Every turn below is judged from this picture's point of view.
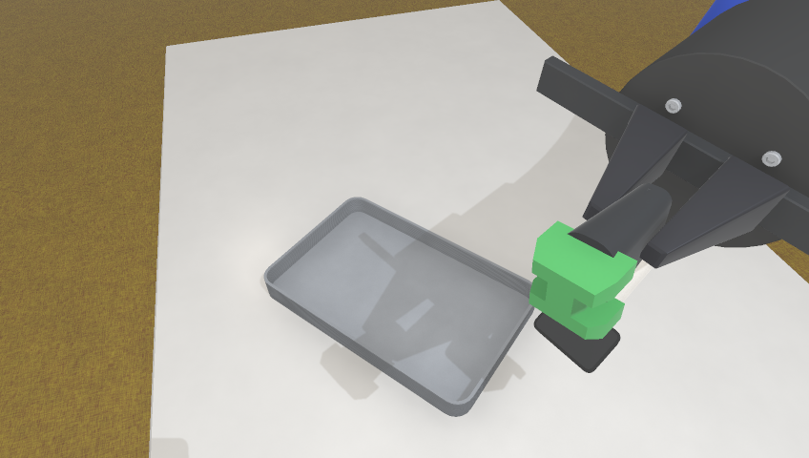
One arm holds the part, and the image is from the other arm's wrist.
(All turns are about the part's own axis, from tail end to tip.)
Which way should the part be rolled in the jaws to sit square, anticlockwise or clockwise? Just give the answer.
clockwise
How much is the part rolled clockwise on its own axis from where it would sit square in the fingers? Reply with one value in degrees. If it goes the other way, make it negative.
-13
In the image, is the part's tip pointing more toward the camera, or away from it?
toward
